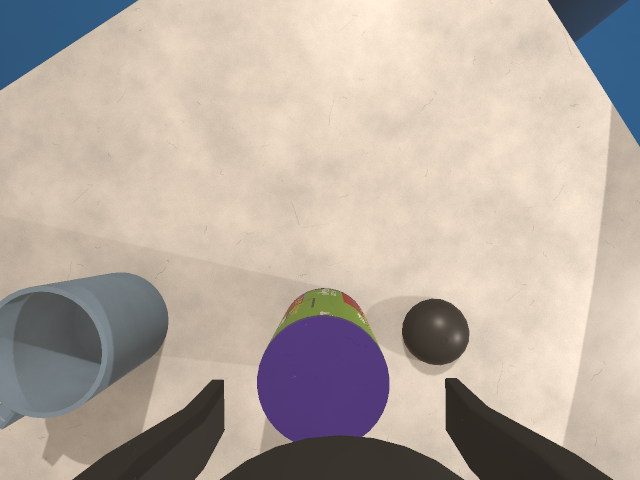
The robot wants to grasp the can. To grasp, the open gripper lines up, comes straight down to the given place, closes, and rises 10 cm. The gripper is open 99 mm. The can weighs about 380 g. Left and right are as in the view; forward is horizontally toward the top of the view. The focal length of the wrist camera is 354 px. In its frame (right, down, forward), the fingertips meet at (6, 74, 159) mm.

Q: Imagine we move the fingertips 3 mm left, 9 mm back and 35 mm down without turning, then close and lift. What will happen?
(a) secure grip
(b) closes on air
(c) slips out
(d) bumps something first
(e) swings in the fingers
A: b

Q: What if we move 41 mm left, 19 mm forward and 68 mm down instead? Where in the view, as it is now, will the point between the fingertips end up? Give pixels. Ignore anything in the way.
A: (267, 324)

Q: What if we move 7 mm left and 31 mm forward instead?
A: (317, 336)
